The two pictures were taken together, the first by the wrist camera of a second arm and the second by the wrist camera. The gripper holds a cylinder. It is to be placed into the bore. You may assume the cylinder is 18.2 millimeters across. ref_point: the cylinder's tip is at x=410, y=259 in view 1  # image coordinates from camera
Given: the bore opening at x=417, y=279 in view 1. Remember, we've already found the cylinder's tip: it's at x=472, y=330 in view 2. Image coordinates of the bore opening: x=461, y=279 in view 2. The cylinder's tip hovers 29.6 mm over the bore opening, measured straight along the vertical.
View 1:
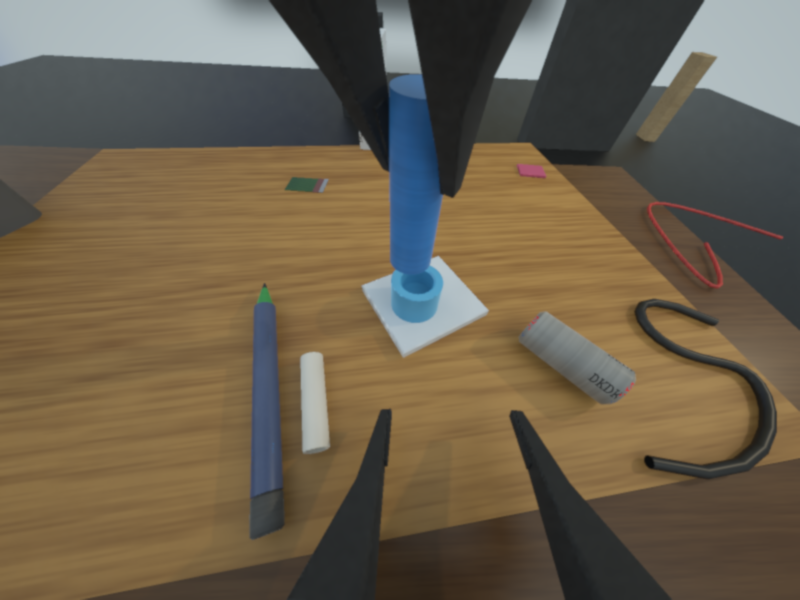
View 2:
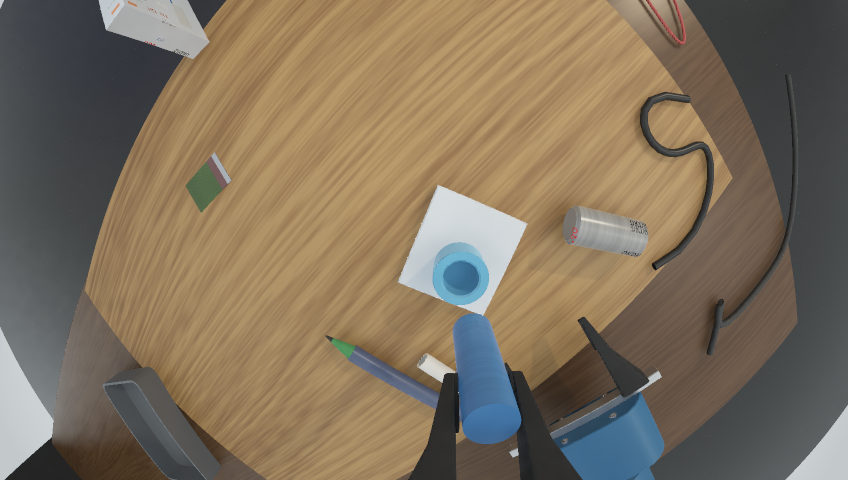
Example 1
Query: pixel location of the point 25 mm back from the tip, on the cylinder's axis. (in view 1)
x=414, y=210
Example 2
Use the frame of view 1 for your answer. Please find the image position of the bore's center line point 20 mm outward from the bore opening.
x=420, y=253
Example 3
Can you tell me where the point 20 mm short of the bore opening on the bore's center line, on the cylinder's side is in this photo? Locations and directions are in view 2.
x=463, y=293
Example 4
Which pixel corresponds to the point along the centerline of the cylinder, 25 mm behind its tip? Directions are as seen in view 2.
x=478, y=361
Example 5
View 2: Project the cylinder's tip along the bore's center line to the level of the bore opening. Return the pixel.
x=467, y=305
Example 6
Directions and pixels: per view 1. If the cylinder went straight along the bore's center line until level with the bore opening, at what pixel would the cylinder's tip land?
x=407, y=299
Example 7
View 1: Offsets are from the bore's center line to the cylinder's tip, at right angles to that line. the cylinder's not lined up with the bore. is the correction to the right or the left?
to the right
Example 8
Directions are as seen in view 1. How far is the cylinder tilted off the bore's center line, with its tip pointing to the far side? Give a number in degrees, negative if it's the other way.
2
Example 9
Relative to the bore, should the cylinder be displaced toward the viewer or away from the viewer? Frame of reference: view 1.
Away from the viewer
